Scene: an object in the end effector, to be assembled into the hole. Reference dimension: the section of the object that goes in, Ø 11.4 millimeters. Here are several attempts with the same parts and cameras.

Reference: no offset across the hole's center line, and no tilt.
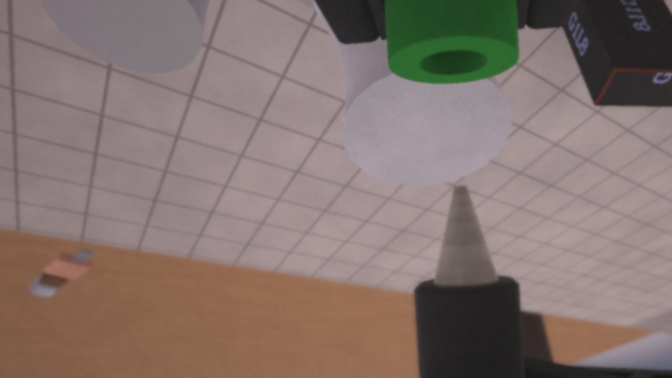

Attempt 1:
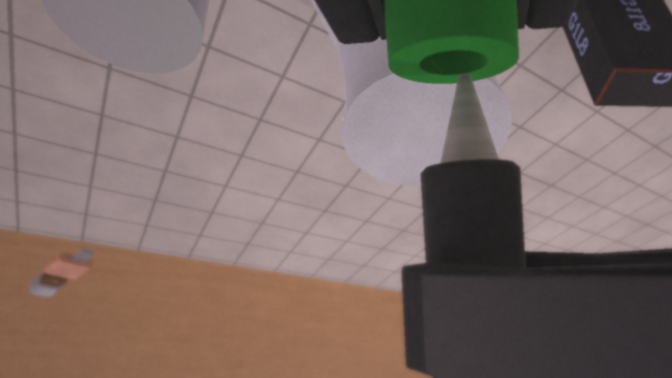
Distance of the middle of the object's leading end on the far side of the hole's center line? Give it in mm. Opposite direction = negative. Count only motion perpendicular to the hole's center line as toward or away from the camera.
5.0

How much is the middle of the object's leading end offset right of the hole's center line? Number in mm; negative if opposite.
1.8

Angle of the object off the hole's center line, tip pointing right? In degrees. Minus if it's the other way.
0

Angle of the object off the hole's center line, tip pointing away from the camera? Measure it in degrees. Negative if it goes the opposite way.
0
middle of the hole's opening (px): [453, 63]

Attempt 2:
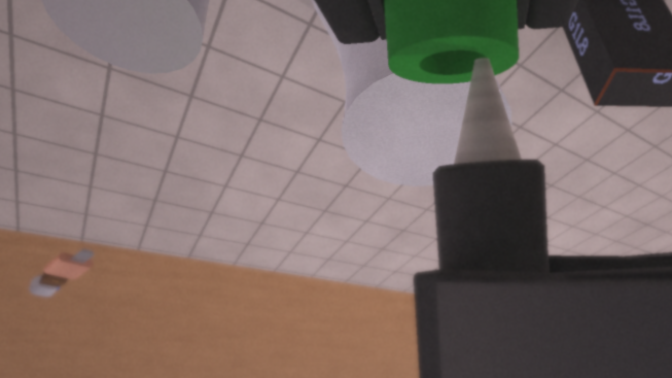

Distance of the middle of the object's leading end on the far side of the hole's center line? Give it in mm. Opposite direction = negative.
-4.8

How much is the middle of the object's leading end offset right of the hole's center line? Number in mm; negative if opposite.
4.8

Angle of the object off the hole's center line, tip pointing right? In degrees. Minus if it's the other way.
0

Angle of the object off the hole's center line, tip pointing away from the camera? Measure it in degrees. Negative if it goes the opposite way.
-5
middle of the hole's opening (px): [453, 63]

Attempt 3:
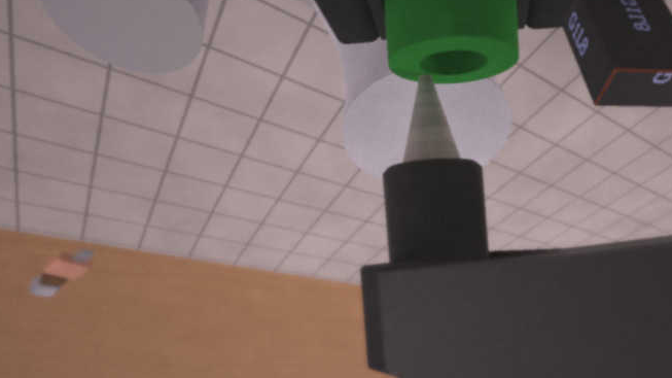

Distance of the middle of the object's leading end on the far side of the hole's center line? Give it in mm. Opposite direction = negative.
5.4

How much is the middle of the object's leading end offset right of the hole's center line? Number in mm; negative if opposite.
-5.2

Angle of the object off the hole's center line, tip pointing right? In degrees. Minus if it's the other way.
-1

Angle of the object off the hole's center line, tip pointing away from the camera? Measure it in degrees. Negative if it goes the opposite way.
1
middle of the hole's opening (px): [453, 63]

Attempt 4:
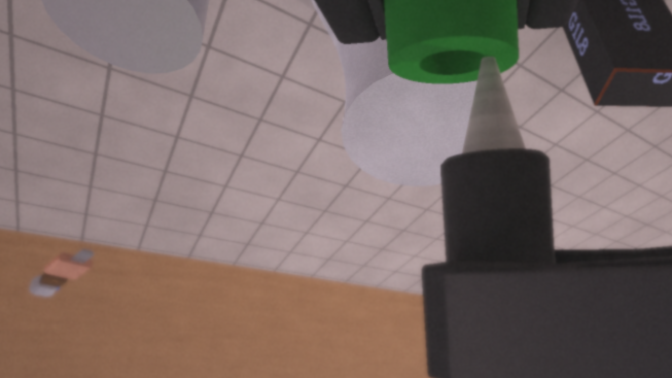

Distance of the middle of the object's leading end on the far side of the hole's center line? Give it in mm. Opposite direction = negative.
-1.2

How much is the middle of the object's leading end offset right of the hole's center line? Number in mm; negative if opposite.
6.0

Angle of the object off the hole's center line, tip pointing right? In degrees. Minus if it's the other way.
0

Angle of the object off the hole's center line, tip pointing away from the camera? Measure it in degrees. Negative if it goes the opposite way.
0
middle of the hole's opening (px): [453, 63]

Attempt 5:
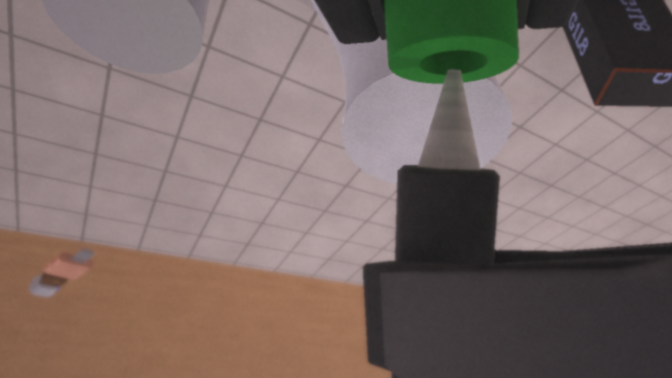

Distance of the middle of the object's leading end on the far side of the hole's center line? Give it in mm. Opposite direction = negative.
0.1

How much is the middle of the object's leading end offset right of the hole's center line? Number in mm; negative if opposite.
0.0

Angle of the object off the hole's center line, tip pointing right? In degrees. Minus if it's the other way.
7

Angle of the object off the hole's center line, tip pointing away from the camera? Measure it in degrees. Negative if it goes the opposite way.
-9
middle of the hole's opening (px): [453, 63]

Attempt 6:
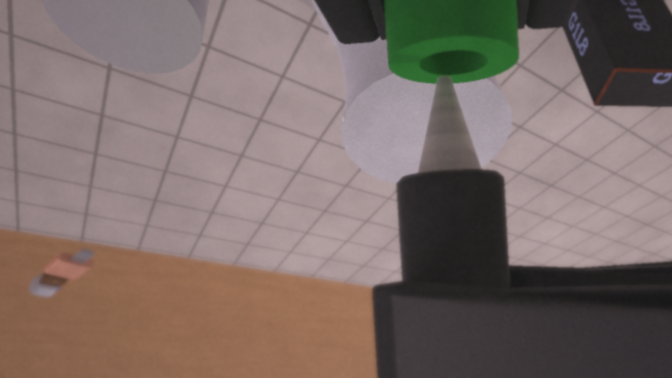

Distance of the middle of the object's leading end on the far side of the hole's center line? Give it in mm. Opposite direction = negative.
-1.4

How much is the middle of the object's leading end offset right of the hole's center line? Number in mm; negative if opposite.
-1.7

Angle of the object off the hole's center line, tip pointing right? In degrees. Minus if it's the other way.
0

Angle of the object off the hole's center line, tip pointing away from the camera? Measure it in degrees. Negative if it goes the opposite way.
0
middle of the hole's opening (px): [453, 63]

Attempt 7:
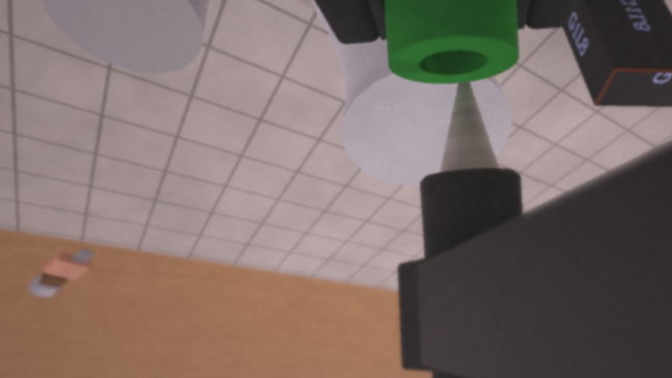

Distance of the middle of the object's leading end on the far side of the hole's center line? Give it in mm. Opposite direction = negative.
4.3

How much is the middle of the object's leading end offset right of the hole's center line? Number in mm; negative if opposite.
1.7

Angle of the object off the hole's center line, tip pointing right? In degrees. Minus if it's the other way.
0

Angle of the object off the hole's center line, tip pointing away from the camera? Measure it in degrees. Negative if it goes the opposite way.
0
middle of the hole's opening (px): [453, 63]
